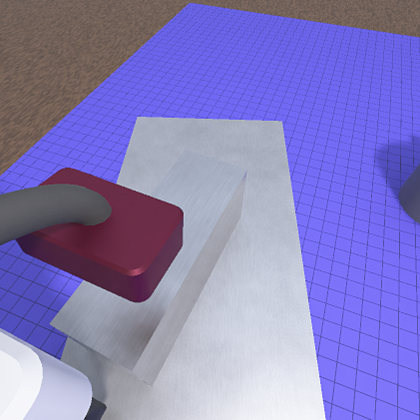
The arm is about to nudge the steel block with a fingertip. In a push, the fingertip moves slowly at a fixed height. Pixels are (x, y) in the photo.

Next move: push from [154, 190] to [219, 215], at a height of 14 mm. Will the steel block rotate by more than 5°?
Yes.
